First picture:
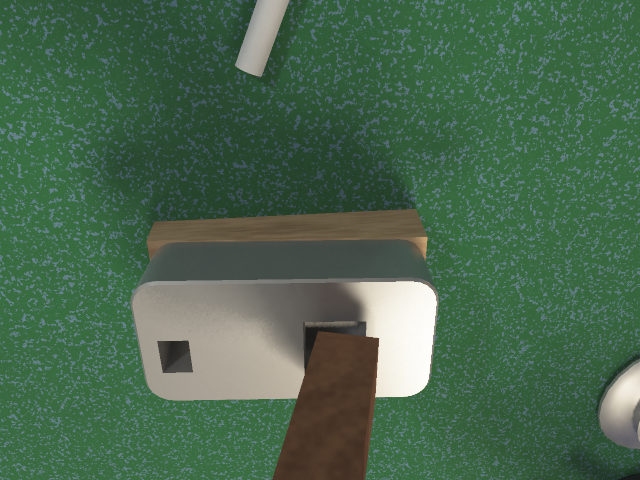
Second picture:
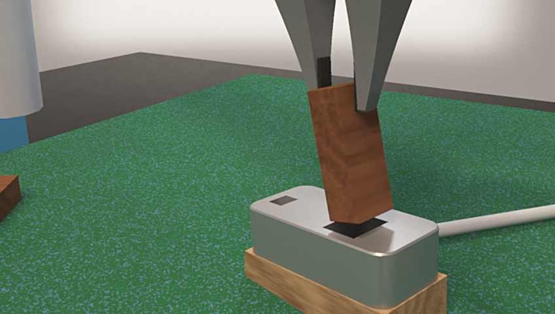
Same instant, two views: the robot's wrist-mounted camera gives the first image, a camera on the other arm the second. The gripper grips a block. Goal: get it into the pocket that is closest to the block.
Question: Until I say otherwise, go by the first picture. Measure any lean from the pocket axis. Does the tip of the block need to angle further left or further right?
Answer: Further left
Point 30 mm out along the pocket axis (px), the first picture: [338, 425]
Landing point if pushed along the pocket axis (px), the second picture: [361, 226]
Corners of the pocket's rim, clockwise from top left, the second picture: [321, 227], [357, 211], [388, 221], [353, 238]
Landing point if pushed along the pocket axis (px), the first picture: [346, 353]
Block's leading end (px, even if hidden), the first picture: [347, 365]
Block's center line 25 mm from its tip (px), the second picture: [352, 163]
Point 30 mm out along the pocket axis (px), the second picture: [354, 164]
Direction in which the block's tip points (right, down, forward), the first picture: [0.18, -0.44, 0.88]
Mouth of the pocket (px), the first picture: [334, 354]
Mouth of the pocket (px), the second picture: [355, 224]
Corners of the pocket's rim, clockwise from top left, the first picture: [302, 322], [366, 321], [364, 385], [304, 385]
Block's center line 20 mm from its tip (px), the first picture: [337, 411]
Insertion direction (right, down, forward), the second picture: [0.05, 0.96, 0.27]
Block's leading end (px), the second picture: [361, 215]
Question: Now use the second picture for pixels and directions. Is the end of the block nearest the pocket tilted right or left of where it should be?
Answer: right
